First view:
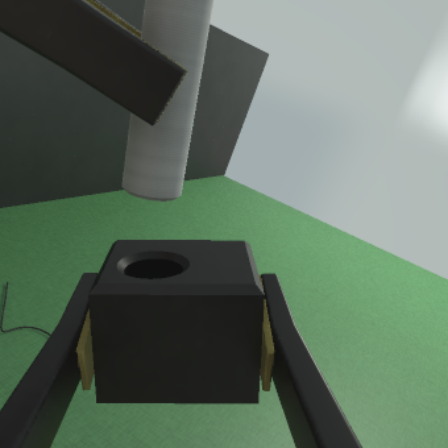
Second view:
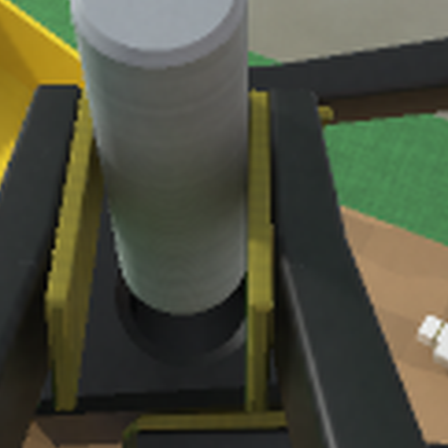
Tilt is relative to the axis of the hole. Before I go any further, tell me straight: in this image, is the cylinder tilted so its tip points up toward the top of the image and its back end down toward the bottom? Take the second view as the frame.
No

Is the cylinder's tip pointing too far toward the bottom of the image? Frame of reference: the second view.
Yes
